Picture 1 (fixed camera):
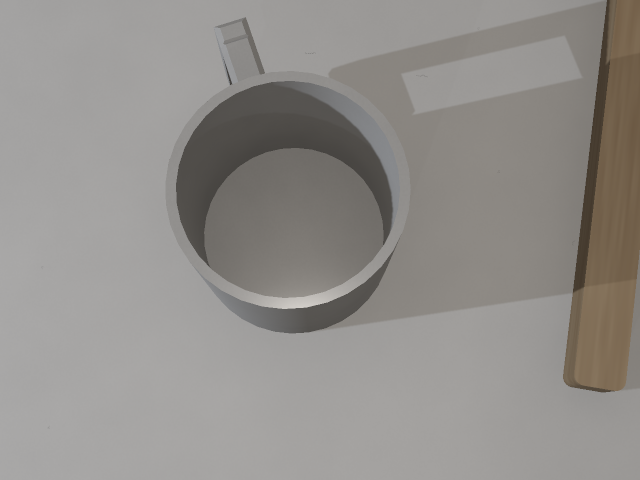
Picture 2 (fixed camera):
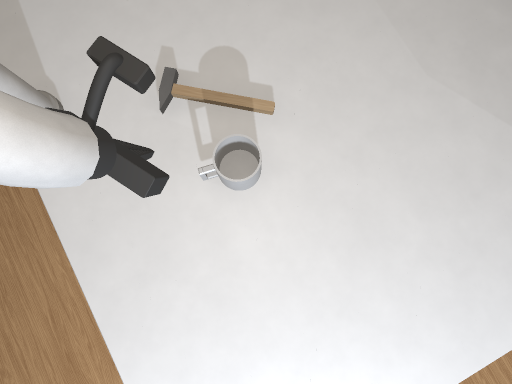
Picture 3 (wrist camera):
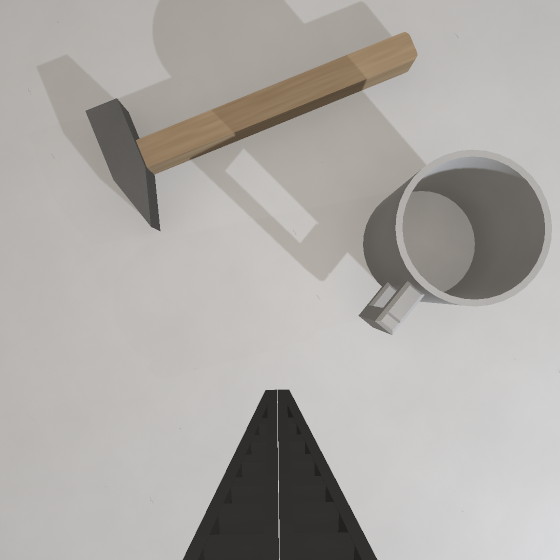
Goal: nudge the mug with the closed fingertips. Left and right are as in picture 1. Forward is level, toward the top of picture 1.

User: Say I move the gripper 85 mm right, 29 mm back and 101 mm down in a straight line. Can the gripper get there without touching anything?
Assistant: Yes.
